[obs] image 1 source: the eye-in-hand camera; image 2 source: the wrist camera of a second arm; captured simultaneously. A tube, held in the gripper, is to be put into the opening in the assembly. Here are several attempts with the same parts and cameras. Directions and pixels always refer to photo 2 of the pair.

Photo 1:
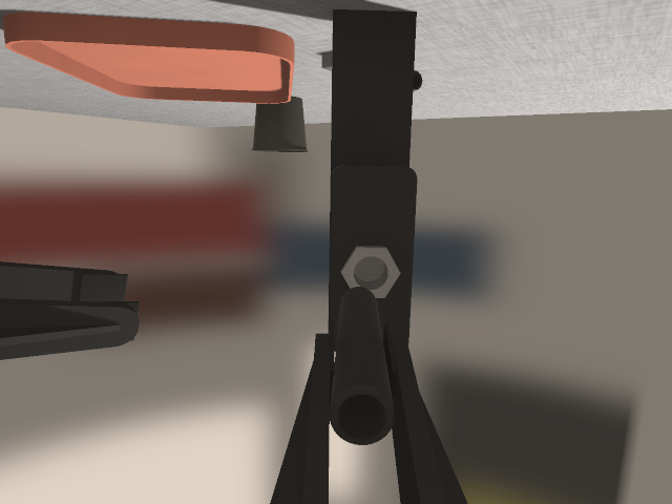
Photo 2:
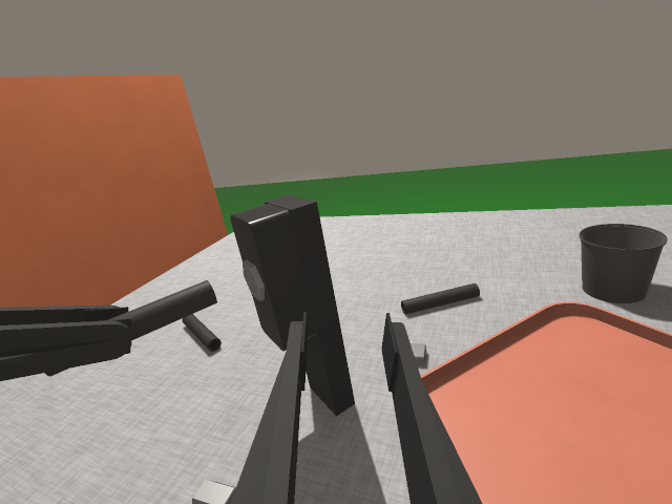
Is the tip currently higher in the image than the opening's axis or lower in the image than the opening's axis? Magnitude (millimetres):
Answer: 3.4 mm higher
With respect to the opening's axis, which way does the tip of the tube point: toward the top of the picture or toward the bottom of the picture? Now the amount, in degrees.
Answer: 1 deg up
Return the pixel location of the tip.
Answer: (211, 291)
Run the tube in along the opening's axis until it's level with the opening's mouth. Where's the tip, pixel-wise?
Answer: (252, 275)
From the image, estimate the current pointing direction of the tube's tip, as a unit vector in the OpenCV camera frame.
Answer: [0.80, -0.35, 0.49]

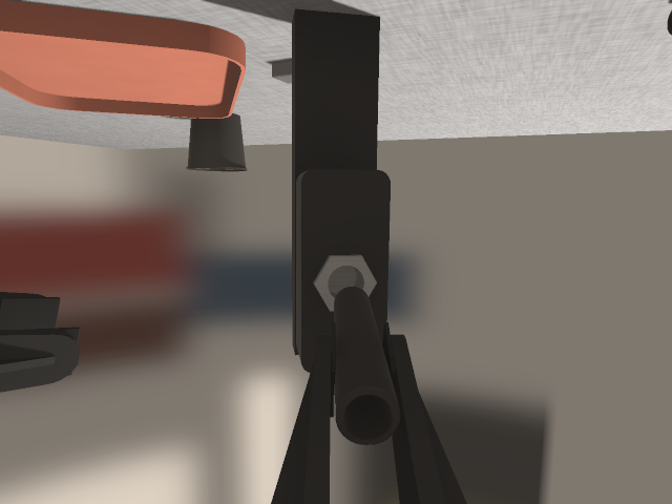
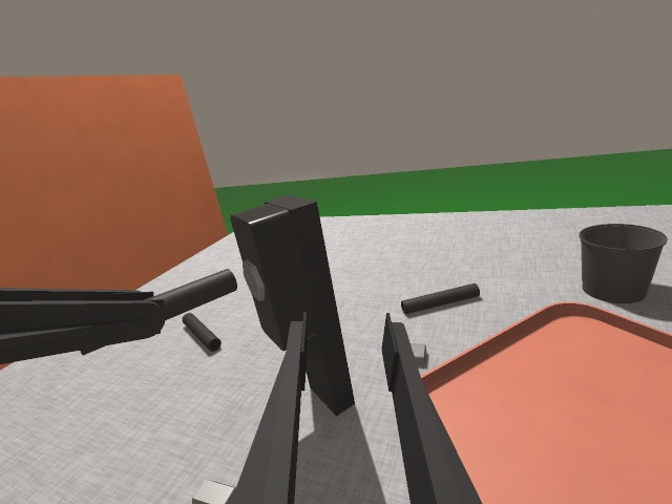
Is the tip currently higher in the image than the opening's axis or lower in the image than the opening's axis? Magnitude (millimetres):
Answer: 5.9 mm higher
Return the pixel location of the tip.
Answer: (231, 279)
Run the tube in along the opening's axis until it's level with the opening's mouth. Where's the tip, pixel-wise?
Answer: (248, 273)
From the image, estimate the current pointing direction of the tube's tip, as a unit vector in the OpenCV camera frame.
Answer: [0.73, -0.31, 0.61]

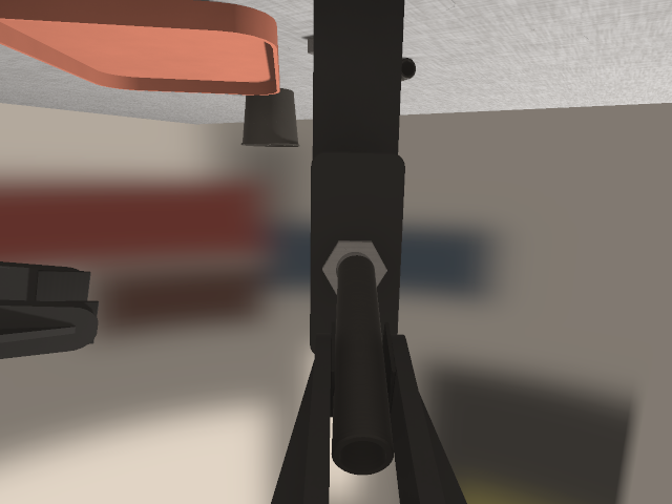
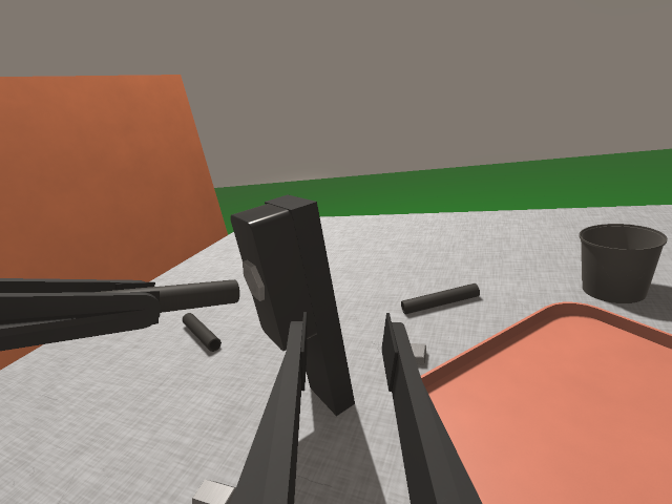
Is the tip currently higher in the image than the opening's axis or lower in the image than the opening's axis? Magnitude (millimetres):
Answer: 2.1 mm lower
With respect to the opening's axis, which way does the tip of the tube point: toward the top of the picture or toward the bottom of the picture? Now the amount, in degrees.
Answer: 16 deg down
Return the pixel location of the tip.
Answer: (235, 291)
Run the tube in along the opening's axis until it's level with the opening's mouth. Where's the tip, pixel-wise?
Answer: (251, 284)
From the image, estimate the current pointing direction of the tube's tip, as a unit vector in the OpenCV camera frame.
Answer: [0.82, -0.05, 0.57]
